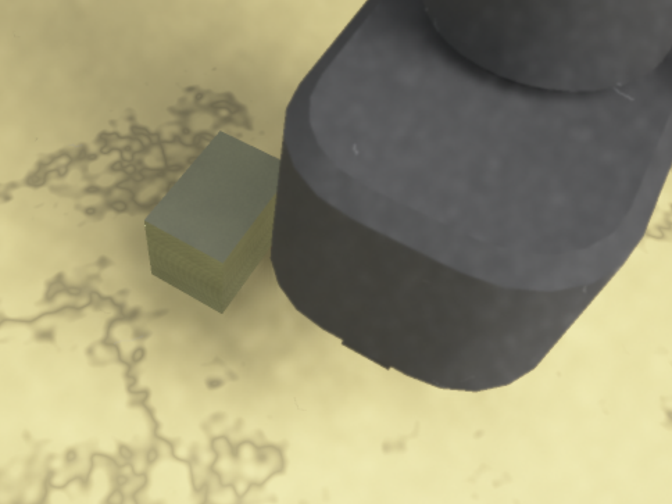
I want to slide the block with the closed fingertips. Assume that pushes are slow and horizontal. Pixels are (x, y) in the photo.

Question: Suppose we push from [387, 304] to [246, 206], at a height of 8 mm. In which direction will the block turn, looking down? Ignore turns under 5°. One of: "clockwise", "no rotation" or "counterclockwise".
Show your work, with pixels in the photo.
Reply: In the photo, it goes mostly left.
The center of mass is at [221, 222]. Projected to the push's height, it's at [221, 234].
The push's line passes above the center of mass.
Pushing left, above the center of mass, turns it counterclockwise.
Answer: counterclockwise
